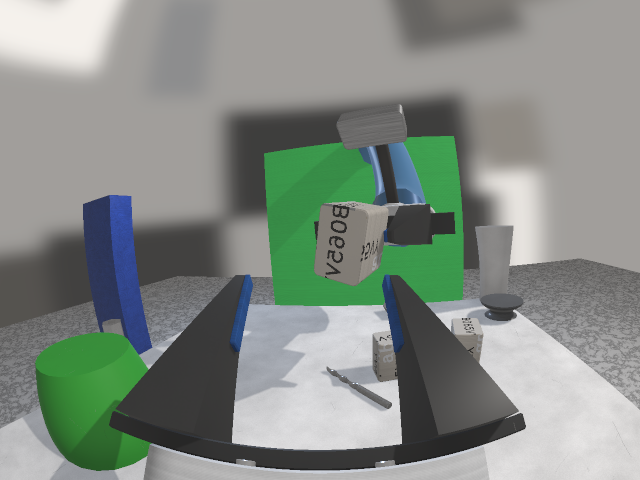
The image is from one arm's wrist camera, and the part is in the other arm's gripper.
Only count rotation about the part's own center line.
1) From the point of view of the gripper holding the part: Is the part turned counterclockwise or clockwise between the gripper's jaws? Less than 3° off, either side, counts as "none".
Counterclockwise

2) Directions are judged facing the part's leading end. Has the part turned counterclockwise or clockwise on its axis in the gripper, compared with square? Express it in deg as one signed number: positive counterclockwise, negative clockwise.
-14

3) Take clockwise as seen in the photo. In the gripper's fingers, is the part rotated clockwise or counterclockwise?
Clockwise
